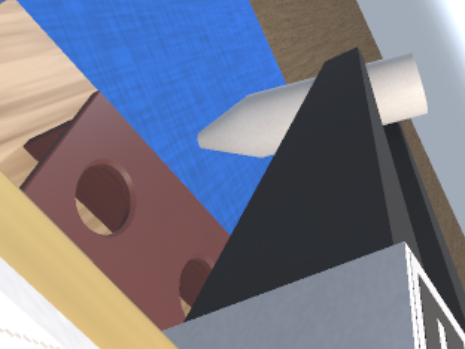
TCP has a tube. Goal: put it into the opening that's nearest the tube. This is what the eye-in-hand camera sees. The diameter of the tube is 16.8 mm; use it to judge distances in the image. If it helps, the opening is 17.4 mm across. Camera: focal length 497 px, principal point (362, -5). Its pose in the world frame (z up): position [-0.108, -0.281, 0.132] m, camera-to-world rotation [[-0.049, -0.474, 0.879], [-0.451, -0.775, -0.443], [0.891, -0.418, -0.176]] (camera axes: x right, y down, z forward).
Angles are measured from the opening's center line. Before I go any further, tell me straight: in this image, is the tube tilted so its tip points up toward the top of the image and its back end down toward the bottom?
Yes
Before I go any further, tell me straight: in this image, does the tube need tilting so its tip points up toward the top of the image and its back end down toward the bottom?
No
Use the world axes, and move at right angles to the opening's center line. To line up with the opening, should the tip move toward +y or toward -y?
+y
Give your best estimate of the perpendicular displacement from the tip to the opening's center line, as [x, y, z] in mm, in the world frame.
[-11.8, 3.9, 0.0]
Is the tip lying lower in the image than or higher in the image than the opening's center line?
Higher
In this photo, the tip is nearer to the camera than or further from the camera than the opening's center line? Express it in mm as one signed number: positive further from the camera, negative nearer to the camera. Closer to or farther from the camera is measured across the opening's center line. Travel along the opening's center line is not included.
11.9
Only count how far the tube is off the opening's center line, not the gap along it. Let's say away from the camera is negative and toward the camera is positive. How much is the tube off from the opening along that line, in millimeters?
-11.9 mm
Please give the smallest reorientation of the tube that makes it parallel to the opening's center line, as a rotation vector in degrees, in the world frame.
[-14, -5, 0]
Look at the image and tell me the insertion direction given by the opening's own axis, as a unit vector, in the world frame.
[0.00, 0.00, -1.00]
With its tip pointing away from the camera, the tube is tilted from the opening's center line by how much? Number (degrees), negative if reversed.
-12
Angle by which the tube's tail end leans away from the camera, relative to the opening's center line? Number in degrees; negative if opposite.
12
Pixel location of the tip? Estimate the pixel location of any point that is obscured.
(200, 140)
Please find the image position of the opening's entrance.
(107, 196)
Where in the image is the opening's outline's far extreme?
(131, 185)
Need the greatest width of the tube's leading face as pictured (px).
16
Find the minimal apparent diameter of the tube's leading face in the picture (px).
6
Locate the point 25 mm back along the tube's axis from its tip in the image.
(291, 116)
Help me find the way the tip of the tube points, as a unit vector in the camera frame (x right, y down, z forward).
[-0.97, 0.25, -0.01]
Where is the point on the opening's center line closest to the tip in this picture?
(179, 165)
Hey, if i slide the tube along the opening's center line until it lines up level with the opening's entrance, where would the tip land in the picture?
(134, 169)
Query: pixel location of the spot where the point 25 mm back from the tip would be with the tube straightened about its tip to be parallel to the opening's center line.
(281, 104)
